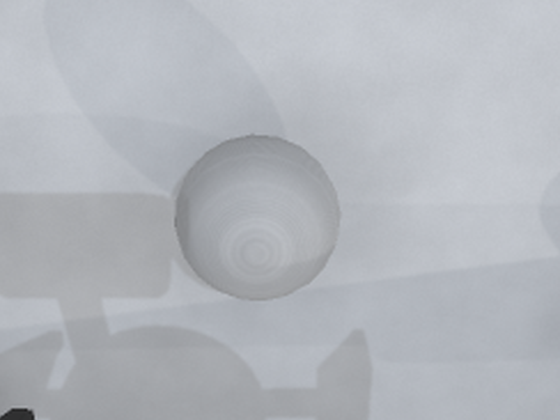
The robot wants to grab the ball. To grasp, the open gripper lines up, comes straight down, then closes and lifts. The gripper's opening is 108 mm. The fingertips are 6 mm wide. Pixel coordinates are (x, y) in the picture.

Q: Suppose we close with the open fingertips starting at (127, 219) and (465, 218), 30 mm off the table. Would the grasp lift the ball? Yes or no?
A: Yes
